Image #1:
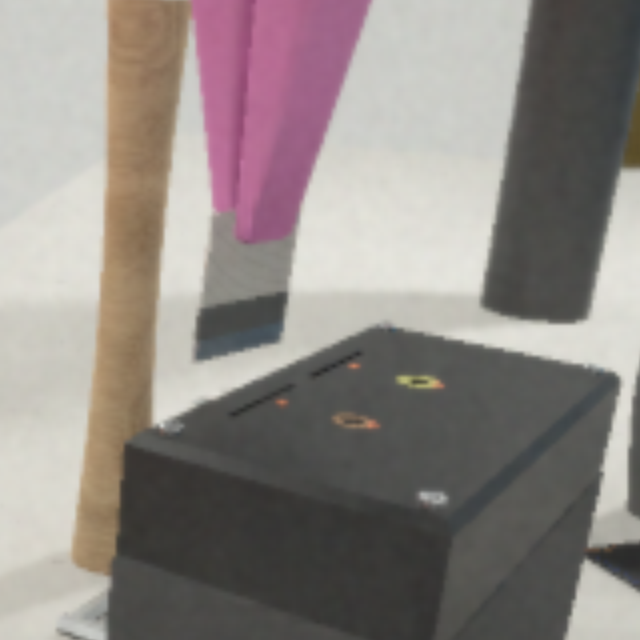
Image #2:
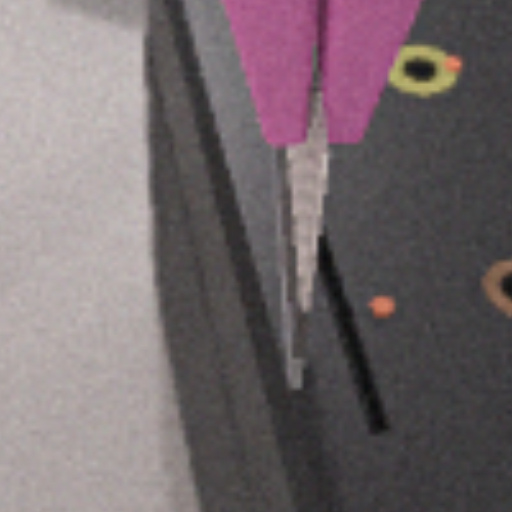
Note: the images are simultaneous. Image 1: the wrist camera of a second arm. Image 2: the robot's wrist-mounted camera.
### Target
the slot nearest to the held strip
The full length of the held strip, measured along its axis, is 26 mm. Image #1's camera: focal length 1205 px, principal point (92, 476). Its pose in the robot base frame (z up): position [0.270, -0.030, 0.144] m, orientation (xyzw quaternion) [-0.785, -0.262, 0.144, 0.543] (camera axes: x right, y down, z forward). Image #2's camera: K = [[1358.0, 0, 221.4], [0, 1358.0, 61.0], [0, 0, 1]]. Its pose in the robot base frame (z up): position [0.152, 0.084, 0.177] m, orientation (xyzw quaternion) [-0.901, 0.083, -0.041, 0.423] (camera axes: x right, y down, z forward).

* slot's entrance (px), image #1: (263, 399)
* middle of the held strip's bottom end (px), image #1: (237, 351)
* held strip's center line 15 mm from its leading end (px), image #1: (249, 271)
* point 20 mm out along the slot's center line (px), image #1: (275, 292)
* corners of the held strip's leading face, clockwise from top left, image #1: (191, 361), (276, 340), (280, 342), (195, 363)
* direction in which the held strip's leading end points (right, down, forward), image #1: [-0.09, 0.92, 0.39]
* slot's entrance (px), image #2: (342, 314)
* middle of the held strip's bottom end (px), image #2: (285, 270)
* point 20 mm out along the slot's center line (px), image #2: (357, 159)
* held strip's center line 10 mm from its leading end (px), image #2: (294, 190)
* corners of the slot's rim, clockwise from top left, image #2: (303, 214), (316, 213), (389, 429), (373, 432)
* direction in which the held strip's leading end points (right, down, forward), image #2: [-0.05, 0.77, 0.63]
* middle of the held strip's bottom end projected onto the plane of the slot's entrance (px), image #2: (282, 327)
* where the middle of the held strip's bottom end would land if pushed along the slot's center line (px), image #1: (233, 392)
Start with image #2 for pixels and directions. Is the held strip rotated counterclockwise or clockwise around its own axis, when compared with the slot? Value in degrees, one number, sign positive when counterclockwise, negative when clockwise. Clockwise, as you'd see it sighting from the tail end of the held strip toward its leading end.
-9
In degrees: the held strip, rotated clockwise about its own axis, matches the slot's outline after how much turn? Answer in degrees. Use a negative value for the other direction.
-9
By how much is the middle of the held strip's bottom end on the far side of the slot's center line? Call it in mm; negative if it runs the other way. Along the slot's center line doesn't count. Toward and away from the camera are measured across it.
-2
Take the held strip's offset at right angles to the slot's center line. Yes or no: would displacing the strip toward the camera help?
No
